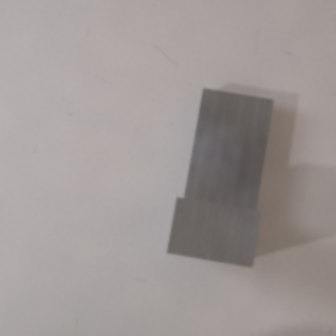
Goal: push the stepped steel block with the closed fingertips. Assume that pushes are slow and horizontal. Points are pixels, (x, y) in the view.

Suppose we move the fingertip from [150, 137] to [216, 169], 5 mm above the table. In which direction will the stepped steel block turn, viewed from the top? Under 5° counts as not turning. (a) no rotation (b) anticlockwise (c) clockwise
c

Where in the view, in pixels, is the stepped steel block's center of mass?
[220, 199]

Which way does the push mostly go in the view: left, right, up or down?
right
